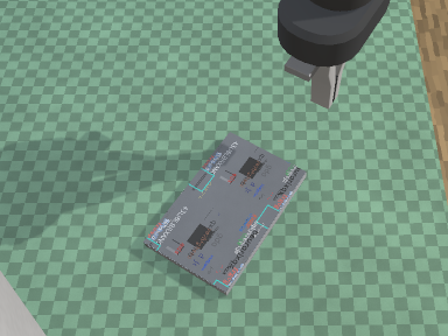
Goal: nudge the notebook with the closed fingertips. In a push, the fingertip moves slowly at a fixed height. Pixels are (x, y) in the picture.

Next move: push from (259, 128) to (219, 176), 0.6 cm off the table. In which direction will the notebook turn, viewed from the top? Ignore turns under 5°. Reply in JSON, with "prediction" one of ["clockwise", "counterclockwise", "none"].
{"prediction": "counterclockwise"}
